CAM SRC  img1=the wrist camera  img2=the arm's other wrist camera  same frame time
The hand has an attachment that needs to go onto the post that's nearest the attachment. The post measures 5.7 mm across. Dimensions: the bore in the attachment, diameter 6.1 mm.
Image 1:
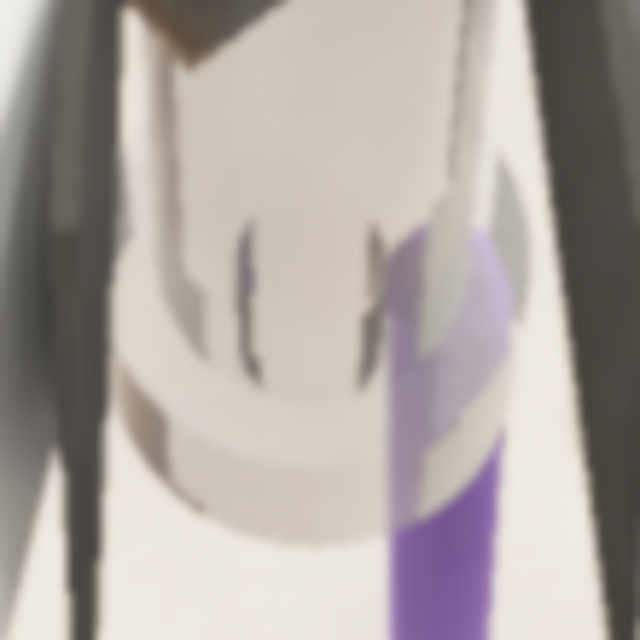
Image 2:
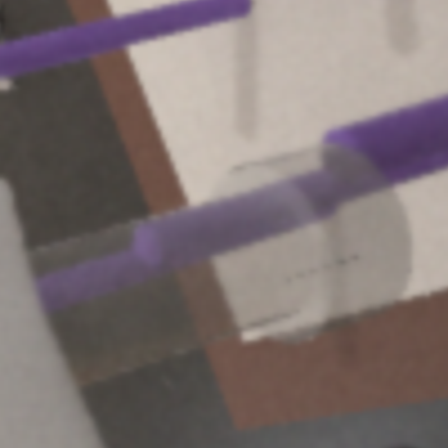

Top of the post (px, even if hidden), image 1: [450, 271]
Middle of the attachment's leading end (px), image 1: [310, 339]
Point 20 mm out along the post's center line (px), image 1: [457, 65]
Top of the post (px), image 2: [333, 158]
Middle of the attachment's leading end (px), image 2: [343, 229]
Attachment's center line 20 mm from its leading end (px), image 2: [177, 280]
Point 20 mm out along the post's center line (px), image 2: [168, 210]
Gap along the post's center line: 1.3 mm
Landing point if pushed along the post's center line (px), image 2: [353, 226]
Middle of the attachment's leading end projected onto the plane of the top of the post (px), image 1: [310, 350]
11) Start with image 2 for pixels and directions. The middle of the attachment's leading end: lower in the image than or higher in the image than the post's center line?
Lower
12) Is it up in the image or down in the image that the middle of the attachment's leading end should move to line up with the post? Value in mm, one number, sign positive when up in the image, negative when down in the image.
6.9
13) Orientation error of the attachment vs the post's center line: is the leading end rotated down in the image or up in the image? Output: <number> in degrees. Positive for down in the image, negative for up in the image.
1
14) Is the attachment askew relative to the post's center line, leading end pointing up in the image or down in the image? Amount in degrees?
1 deg down
